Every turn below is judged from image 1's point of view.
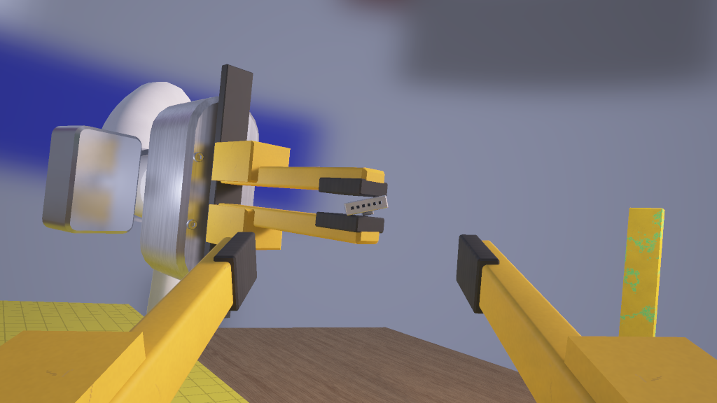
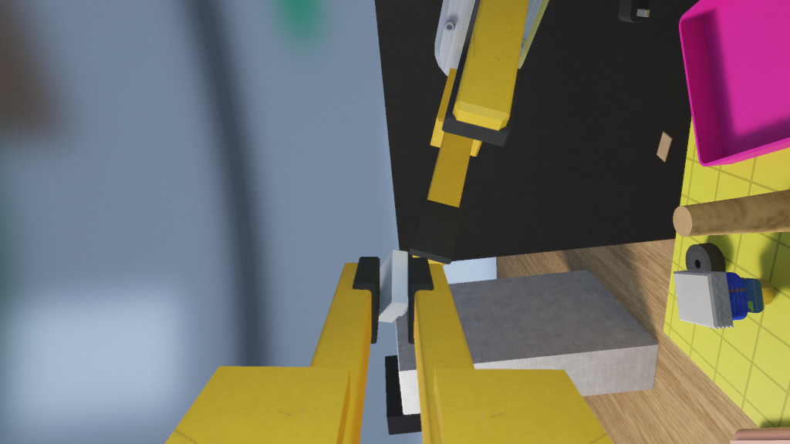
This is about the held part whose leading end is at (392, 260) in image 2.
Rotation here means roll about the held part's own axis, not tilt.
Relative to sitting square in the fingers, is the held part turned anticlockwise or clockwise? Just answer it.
anticlockwise
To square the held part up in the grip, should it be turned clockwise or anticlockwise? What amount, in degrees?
17° clockwise
